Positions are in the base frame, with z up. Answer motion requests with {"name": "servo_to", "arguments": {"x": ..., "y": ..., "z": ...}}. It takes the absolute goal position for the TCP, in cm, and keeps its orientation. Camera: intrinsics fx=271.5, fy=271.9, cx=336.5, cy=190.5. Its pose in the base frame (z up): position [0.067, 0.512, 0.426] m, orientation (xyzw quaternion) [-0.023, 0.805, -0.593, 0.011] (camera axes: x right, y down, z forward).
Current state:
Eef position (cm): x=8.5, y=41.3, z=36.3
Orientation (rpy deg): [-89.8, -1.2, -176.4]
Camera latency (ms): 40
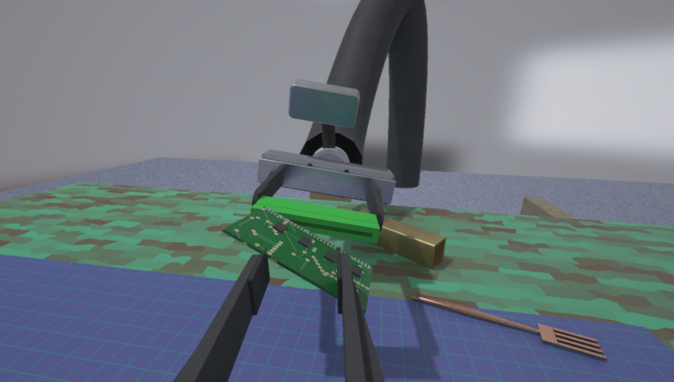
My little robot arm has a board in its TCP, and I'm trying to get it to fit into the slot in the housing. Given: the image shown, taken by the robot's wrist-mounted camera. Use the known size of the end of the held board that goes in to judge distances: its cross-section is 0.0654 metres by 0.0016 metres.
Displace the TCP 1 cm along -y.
{"name": "servo_to", "arguments": {"x": 8.5, "y": 40.3, "z": 36.3}}
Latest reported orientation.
[-89.8, -1.2, -176.4]
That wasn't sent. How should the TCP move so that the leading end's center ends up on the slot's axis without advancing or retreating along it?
{"name": "servo_to", "arguments": {"x": 8.7, "y": 41.3, "z": 36.5}}
